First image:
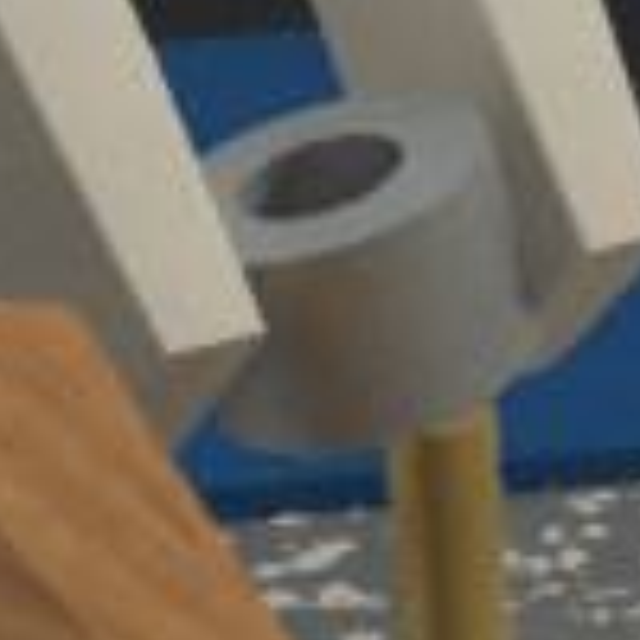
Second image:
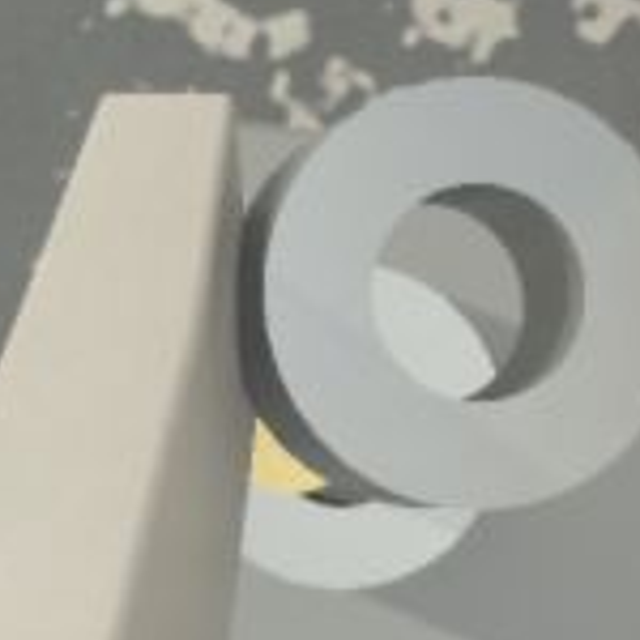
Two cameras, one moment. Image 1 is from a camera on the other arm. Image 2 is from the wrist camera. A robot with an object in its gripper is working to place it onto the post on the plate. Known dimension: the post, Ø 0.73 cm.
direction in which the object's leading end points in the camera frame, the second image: [-0.25, 0.08, 0.97]
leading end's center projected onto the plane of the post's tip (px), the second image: (430, 309)
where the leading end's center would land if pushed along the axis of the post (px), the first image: (387, 468)
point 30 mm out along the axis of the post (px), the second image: (233, 425)
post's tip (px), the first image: (440, 413)
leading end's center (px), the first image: (380, 367)

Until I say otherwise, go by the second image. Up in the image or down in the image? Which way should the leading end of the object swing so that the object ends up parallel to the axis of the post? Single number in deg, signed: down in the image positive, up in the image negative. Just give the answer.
-0.8

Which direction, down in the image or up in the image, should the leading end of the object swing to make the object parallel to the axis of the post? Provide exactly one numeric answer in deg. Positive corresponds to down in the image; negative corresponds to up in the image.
-0.8
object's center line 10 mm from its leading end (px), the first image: (335, 227)
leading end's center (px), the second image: (424, 305)

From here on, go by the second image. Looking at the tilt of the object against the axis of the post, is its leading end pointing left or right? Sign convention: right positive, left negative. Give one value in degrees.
-14.3

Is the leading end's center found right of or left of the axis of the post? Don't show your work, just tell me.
right

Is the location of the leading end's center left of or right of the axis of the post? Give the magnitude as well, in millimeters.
7 mm right
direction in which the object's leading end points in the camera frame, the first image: [0.25, 0.83, 0.51]

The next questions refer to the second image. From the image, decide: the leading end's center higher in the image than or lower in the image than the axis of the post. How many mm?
6 mm higher

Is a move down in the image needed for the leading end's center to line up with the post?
yes
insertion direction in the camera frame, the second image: [0.00, 0.07, 1.00]
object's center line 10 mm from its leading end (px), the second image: (464, 295)
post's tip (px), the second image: (290, 425)
